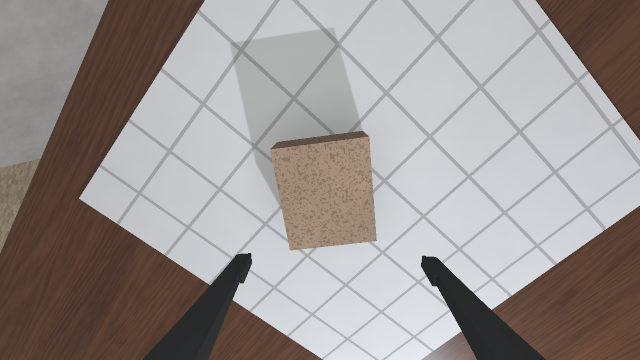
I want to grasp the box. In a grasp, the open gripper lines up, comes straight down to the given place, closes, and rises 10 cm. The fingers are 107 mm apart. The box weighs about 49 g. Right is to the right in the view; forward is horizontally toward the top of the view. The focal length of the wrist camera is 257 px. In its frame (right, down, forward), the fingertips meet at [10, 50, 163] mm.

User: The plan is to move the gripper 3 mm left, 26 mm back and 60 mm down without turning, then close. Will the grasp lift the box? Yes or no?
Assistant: No

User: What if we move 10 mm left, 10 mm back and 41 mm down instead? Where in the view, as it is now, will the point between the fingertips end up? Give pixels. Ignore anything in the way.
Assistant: [321, 238]

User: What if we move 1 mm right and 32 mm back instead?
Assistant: [336, 299]

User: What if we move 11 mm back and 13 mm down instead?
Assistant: [334, 262]

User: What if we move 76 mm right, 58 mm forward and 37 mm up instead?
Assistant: [524, 195]
